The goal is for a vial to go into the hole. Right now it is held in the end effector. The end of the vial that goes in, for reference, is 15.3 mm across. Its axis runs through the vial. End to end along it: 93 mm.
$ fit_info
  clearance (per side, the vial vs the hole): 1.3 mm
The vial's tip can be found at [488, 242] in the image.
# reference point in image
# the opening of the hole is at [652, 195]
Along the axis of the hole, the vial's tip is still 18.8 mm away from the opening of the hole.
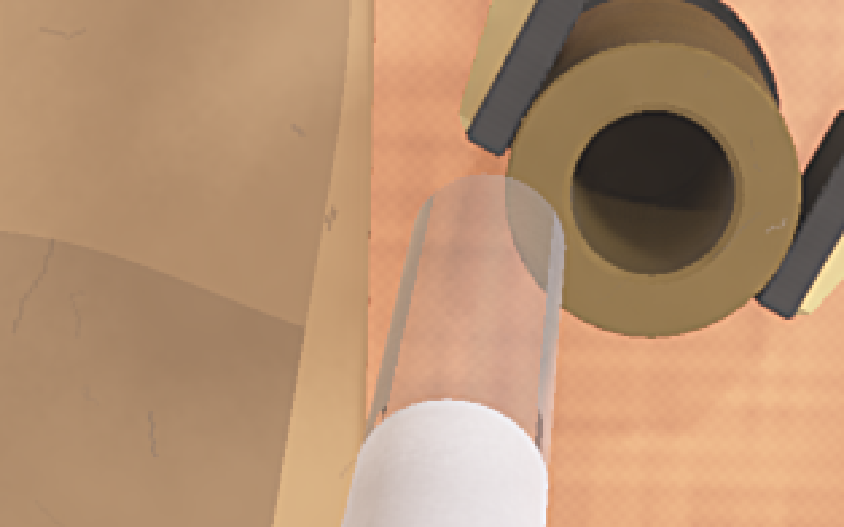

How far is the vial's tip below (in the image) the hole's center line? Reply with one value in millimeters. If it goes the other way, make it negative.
0.8
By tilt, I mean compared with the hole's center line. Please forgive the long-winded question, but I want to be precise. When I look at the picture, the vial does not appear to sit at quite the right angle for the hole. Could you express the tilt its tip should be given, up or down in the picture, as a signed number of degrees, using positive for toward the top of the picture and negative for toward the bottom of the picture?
-11.0°
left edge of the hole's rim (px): [569, 195]
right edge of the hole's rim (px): [735, 195]
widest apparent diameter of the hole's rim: 167 px
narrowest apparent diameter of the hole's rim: 163 px
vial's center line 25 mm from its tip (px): [470, 361]
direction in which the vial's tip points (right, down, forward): [0.04, -0.56, 0.82]
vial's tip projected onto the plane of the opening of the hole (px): [497, 202]
